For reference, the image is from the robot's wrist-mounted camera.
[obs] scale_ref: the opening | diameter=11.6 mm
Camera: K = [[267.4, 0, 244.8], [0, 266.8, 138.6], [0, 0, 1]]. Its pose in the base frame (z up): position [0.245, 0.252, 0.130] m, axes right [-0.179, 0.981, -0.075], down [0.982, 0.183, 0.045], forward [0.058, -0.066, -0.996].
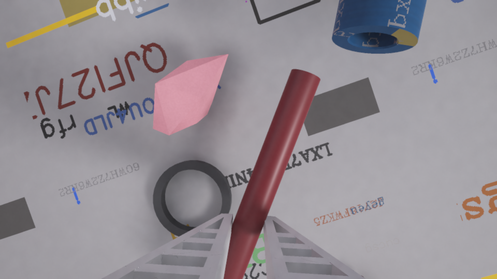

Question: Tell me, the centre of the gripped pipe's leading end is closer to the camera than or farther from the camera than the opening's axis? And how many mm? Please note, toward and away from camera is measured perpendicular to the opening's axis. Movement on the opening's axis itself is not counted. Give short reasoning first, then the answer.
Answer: Tip at x=305, y=75, opening at x=372, y=41
Gap along the axis ≈ 5.5 mm
Pushed straight in, it lands at x=308, y=60
Its miss has a component of 24.6 px farther from the camera
Scale that way ≈ 0.97 px/mm
Offset = 24.6 / 0.97 = 25.4 mm
Answer: 25.4 mm farther
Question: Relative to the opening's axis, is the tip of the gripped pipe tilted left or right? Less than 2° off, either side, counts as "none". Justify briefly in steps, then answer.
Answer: Tip at x=305, y=75
50 mm back along its center line: x=258, y=197
If it were straight, that would be at x=280, y=204
The difference has a component of 22.7 px left
At about 2.6 px/mm, that's 22.7 / 2.6 = 8.7 mm
Its rear end leans asin(8.7 / 50) = 10° that way, so its tip points right
Answer: Right
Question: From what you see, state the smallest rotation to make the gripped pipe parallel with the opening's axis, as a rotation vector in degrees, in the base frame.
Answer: [0, 0, 10]
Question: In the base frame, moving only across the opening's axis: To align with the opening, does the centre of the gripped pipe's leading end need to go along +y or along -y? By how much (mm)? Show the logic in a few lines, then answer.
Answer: Move right ≈ 17.5 mm, along [0.00, 0.98, 0.19]
Move farther from the camera ≈ -25.3 mm, along [0.00, 0.19, -0.98]
y: 17.5 × 0.98 + -25.3 × 0.19 = 12.3 mm
Answer: 12.3 mm +y
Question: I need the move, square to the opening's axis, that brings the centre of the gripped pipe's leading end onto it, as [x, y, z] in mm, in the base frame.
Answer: [0.0, 12.3, 28.2]
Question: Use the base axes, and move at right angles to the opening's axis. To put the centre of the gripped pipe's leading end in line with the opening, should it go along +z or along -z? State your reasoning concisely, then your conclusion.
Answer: Move right ≈ 17.5 mm, along [0.00, 0.98, 0.19]
Move farther from the camera ≈ -25.3 mm, along [0.00, 0.19, -0.98]
z: 17.5 × 0.19 + -25.3 × -0.98 = 28.1 mm
Answer: +z
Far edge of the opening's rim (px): x=368, y=48
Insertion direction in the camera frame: [0.18, -0.98, -0.06]
